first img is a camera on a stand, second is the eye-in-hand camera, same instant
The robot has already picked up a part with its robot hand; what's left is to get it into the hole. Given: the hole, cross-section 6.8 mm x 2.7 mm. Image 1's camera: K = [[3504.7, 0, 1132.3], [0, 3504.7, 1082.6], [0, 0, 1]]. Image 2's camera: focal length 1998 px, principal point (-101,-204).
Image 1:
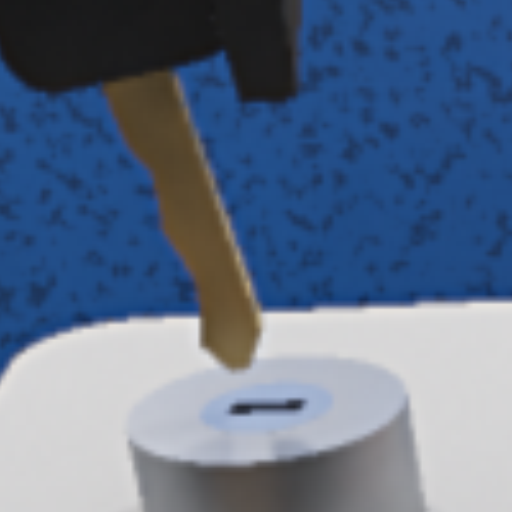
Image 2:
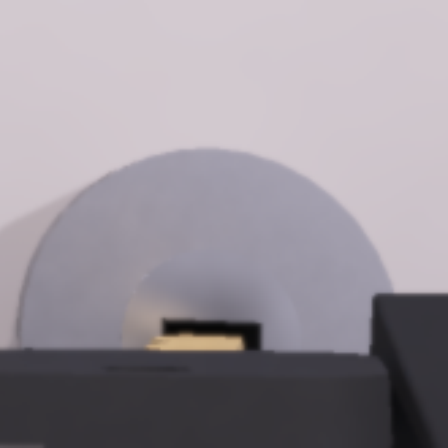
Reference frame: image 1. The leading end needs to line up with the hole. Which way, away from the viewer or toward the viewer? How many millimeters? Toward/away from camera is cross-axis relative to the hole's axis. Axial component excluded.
0 mm
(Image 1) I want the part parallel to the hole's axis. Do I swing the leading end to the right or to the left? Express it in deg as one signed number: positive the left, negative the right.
9
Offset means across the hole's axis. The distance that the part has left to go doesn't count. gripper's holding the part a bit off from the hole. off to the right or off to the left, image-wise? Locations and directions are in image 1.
to the left
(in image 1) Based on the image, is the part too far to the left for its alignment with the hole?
Yes
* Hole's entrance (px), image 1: (267,407)
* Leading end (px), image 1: (241,366)
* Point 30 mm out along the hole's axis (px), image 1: (208,85)
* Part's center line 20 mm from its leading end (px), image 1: (166,157)
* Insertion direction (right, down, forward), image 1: [0.04, 0.84, 0.55]
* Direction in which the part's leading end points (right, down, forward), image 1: [0.19, 0.82, 0.54]
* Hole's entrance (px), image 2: (211,340)
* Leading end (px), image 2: (196,351)
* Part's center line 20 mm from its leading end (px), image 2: (178,370)
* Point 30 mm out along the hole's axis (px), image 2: (278,369)
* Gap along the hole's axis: 4 mm
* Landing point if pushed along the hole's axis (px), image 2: (189,348)
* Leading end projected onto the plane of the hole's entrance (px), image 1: (249,410)
